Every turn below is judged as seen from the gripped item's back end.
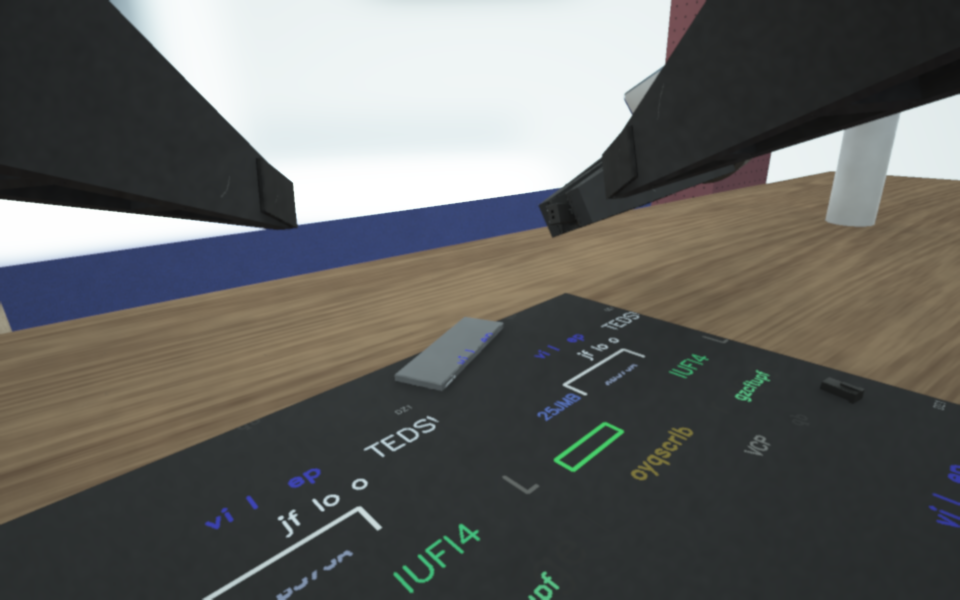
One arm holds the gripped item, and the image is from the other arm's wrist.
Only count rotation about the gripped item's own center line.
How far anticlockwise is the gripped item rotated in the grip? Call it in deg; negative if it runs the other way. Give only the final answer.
+7.2
